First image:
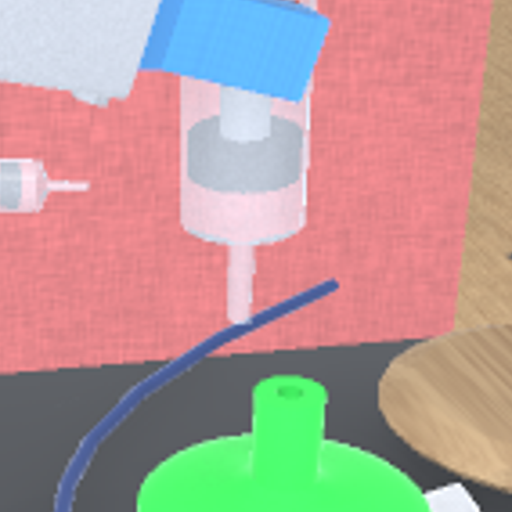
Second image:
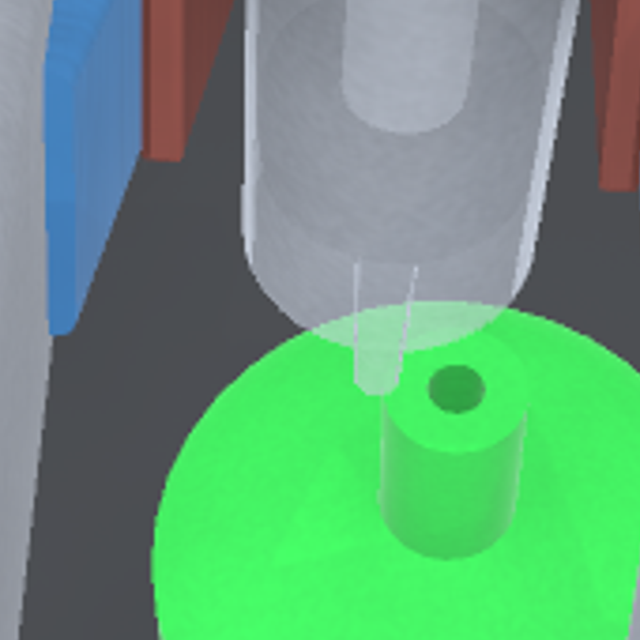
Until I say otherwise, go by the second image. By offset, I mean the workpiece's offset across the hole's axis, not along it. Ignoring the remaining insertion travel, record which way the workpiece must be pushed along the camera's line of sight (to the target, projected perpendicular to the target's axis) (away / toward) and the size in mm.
Away, 6 mm
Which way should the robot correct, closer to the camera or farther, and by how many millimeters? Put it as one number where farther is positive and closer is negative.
+6 mm
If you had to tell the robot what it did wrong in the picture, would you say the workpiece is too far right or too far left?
I'd say it's too far left.
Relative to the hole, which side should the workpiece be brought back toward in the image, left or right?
Right
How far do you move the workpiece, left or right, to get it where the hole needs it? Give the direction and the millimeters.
6 mm right
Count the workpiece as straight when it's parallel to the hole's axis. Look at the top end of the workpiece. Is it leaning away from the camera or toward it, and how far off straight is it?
Toward the camera, 2 degrees
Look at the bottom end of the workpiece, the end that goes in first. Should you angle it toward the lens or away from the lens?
toward
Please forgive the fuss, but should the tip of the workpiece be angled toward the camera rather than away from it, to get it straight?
Yes
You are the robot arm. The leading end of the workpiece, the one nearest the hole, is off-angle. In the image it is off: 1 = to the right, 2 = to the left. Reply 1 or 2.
2
